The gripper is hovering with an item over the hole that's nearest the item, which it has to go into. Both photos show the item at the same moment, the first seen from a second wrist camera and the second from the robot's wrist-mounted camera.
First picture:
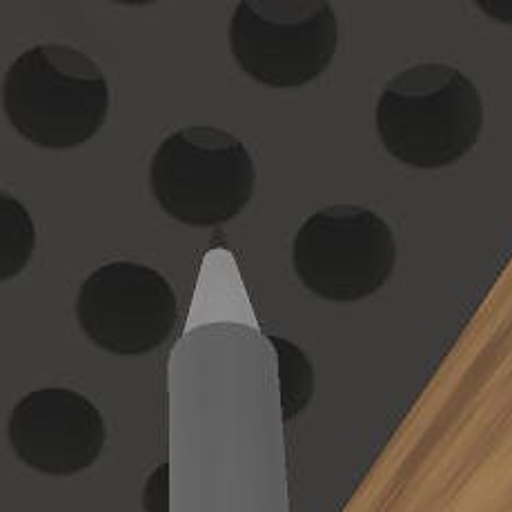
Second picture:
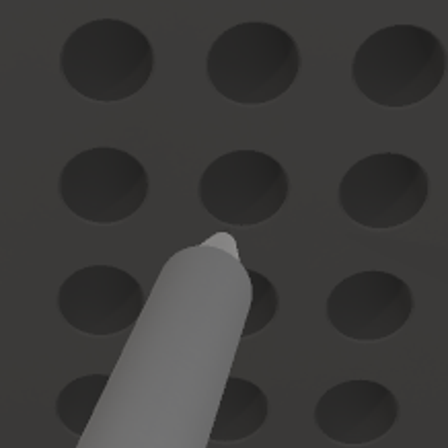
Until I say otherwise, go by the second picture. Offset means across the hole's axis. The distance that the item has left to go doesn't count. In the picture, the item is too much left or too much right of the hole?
Too much left
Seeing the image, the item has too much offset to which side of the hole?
The left
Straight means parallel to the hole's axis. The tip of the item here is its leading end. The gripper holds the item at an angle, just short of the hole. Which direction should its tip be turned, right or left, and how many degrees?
Left, 9 degrees
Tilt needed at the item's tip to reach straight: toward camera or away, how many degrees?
Toward, 16°
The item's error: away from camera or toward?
Toward the camera.
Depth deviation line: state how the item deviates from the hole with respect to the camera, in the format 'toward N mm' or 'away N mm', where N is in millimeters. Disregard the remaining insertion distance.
toward 1 mm
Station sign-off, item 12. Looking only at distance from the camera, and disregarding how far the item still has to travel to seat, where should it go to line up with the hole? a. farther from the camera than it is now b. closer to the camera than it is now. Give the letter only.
a
